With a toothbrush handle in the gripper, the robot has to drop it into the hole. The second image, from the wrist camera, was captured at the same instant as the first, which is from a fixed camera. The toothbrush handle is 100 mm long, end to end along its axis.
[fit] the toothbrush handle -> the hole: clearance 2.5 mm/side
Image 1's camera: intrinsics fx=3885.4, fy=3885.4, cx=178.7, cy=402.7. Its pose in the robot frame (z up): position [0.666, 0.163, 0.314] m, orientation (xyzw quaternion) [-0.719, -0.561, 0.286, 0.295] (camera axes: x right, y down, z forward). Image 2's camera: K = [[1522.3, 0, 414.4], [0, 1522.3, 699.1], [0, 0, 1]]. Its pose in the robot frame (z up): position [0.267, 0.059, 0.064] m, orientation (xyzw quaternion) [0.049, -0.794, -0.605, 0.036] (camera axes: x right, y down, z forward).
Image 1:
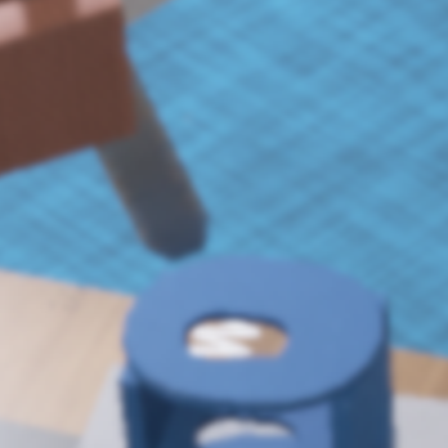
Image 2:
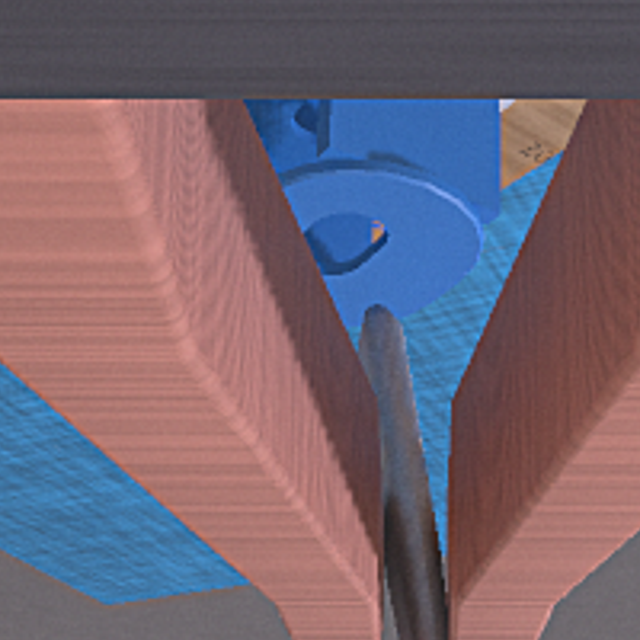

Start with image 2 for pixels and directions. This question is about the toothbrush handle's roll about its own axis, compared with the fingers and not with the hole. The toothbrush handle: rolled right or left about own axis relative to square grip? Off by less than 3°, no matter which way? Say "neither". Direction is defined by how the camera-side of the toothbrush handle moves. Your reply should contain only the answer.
Right
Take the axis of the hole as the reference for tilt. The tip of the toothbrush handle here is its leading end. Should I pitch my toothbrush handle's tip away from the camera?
No.
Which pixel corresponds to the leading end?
(374, 323)
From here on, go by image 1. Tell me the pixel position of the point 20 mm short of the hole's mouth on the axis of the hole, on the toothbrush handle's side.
(225, 226)
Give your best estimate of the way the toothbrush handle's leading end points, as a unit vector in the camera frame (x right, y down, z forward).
[0.37, 0.72, 0.59]
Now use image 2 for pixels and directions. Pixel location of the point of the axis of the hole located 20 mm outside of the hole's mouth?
(335, 389)
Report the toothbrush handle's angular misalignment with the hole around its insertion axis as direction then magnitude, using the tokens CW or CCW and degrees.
CCW 22.2
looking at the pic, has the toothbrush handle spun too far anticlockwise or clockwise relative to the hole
anticlockwise
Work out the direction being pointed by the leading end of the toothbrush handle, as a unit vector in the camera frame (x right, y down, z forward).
[-0.13, -0.85, 0.51]
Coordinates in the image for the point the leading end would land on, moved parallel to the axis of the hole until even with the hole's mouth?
(375, 225)
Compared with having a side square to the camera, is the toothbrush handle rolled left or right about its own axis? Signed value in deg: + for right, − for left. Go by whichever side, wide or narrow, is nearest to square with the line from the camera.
15.7
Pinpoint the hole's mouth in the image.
(337, 245)
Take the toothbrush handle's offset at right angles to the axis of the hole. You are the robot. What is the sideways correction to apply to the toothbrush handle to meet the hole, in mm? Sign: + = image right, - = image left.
-5 mm
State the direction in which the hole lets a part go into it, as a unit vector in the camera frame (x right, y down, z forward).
[0.00, -0.96, 0.26]
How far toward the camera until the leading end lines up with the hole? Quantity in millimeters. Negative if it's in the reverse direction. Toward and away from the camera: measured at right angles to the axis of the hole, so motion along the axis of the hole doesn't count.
-5
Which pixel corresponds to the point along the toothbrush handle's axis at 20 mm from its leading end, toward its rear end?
(394, 449)
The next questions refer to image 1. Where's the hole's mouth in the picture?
(235, 336)
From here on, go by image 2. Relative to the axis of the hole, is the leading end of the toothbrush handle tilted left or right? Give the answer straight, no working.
Left
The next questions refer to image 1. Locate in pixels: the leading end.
(186, 251)
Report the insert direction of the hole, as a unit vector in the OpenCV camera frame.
[0.08, 0.74, 0.66]
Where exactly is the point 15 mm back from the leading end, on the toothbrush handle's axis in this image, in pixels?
(145, 170)
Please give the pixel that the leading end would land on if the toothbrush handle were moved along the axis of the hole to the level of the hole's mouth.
(194, 324)
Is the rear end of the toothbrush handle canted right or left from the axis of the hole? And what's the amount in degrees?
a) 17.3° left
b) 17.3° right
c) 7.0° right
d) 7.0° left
a
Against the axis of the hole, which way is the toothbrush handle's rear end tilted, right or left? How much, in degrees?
17.3° left
